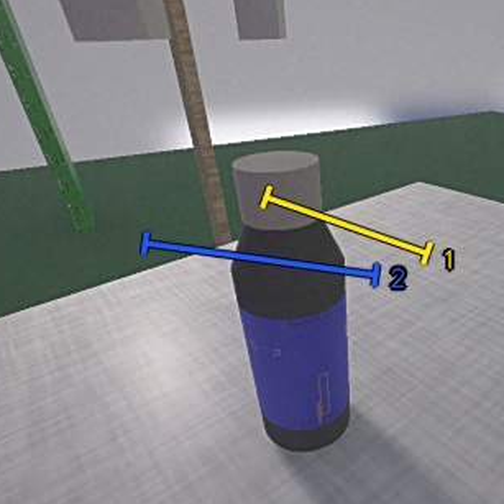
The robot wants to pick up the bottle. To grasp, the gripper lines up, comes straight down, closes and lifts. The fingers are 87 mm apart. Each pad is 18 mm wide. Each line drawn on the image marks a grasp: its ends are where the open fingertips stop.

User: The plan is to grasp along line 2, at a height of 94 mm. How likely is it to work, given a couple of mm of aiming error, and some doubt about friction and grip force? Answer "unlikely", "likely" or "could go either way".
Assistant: unlikely
